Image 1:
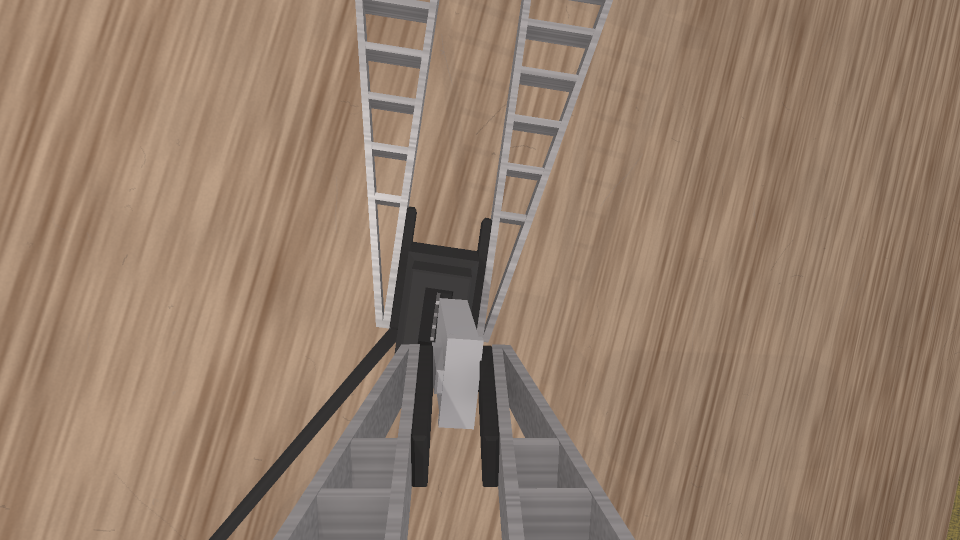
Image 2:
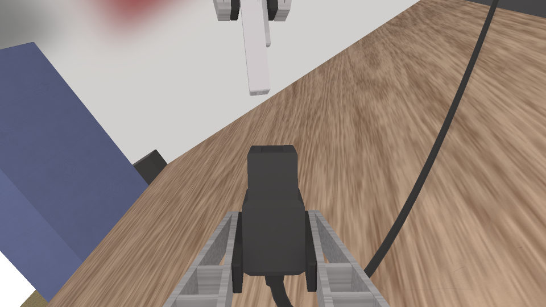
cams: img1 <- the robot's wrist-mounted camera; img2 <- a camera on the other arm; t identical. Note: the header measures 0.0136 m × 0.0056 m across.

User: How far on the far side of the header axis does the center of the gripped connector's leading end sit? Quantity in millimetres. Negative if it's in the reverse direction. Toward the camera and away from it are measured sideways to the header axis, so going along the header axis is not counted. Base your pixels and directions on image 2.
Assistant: -1.7
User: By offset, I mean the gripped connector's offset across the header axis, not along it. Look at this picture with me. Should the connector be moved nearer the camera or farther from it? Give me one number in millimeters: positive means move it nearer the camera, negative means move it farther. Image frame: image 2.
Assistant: -1.7 mm
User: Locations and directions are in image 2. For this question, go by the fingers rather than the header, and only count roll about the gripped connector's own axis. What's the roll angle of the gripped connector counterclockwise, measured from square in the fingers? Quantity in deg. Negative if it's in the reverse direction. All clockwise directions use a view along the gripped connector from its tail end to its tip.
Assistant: -5
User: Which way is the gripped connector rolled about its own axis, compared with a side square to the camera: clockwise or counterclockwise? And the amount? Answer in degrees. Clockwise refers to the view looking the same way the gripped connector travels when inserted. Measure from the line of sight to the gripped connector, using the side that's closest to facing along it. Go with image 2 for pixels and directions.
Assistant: counterclockwise, 2°
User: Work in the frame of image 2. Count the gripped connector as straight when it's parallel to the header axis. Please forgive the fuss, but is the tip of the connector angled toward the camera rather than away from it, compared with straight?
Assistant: Yes
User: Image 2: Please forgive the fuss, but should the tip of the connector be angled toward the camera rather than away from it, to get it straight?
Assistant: No
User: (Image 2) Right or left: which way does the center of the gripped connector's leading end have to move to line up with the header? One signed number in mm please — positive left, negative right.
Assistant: -3.0
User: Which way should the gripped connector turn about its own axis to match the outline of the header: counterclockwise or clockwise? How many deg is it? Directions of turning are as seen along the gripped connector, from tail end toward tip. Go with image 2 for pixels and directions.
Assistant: clockwise, 3°
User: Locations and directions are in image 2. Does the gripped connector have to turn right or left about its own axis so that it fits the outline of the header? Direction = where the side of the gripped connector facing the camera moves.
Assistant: left
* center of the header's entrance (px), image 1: (434, 322)
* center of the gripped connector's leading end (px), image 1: (449, 333)
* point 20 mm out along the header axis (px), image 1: (431, 347)
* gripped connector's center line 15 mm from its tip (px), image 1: (455, 361)
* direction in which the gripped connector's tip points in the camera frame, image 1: [-0.10, -0.24, 0.97]
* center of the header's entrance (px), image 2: (272, 148)
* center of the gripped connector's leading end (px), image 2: (259, 93)
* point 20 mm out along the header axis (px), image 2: (270, 70)
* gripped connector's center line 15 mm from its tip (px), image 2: (253, 33)
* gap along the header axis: 14.3 mm
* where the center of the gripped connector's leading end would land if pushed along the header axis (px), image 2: (260, 149)
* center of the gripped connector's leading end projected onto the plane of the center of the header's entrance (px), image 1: (450, 315)
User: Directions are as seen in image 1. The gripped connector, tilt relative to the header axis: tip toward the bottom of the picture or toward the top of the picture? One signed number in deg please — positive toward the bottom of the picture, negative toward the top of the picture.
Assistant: -4
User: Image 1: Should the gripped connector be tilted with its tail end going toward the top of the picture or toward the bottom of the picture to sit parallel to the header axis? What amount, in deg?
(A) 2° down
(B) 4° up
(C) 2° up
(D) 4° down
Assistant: B
